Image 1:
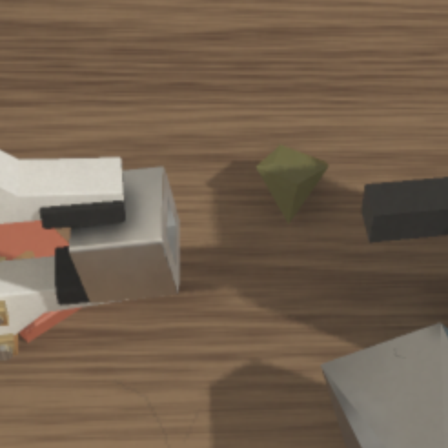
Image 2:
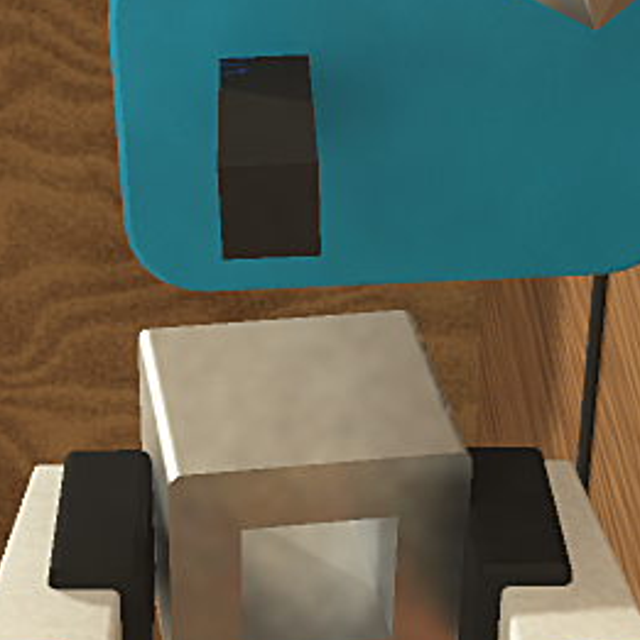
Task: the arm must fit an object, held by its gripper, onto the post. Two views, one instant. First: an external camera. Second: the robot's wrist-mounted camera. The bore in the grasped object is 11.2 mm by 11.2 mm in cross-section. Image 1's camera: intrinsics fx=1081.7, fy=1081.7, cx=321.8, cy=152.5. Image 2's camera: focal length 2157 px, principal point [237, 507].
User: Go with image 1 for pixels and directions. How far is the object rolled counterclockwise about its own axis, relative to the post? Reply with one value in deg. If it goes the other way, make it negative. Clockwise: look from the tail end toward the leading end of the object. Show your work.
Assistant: Across its leading end, its midline runs from [170, 269] to [172, 193]
Matched to the post, that would run from [170, 268] to [172, 194]
So it's rolled about 2° clockwise
Answer: -2
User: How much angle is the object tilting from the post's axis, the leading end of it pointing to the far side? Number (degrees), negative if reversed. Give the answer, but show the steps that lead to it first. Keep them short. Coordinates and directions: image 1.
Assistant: If it were straight, the object would be seen about 89° from end-on
It's seen about 98° from end-on
Its tail end leans 98 - 89 = 9° to the far side, so its leading end points to the near side
Answer: -9
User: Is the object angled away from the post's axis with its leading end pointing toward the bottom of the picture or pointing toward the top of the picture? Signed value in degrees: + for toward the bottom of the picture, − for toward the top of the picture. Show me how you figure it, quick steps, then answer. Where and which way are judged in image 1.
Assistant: Leading end at [171, 230]
10 mm back along its center line: [127, 235]
If it were straight, that would be at [126, 234]
The difference has a component of 0.3 px toward the bottom of the picture
At about 4.44 px/mm, that's 0.3 / 4.44 = 0.1 mm
Its tail end leans asin(0.1 / 10) = 1° that way, so its leading end points toward the top of the picture
Answer: -1
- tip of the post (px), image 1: [367, 213]
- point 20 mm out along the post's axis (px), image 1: [282, 221]
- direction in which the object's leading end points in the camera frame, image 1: [0.99, -0.10, 0.00]
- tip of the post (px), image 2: [269, 211]
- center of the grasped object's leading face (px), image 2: [275, 433]
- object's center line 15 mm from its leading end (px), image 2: [307, 544]
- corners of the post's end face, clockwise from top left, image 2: [217, 167], [318, 162], [321, 255], [222, 259]
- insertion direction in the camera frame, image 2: [0.00, -0.51, 0.86]
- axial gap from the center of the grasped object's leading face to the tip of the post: 45.3 mm
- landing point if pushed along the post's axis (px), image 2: [268, 213]
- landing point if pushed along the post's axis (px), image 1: [367, 212]
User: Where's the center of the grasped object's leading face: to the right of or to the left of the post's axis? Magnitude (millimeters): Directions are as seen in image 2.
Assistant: left, 0.1 mm
